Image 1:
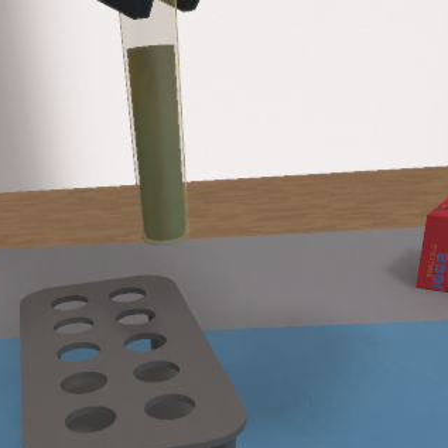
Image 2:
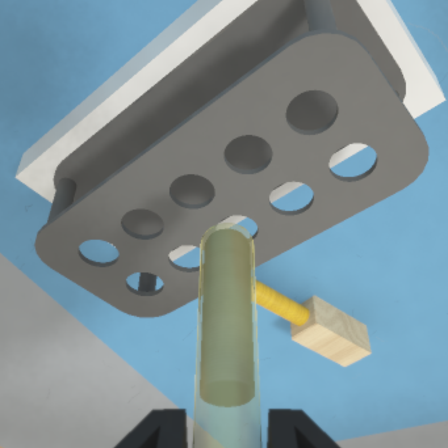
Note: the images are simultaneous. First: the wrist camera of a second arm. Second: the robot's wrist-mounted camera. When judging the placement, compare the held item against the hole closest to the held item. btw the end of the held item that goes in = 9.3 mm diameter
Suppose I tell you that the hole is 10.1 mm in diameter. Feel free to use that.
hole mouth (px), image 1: (156, 371)
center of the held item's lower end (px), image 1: (165, 239)
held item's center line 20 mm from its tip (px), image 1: (156, 120)
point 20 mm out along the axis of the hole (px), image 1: (147, 278)
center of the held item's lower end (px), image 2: (227, 239)
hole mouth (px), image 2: (248, 155)
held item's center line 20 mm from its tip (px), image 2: (227, 333)
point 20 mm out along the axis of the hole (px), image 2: (250, 223)
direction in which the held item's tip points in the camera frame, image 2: [0.00, -0.78, 0.62]
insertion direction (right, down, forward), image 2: [0.00, -0.78, 0.62]
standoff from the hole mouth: 26.4 mm
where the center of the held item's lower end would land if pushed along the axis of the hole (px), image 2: (227, 146)
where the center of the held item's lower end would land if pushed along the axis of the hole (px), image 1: (175, 364)
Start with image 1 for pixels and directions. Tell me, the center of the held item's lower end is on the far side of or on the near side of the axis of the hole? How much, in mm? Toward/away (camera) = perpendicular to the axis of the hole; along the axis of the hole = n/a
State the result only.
2.5 mm to the far side
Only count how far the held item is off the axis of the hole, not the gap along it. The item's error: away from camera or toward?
Away from the camera.
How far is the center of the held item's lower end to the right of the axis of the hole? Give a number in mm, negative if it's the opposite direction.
+4.2
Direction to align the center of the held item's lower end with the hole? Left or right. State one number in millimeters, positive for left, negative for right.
+4.2
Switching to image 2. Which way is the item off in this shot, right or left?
It's off to the left.
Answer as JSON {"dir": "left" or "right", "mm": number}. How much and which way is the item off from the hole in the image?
{"dir": "left", "mm": 4.3}
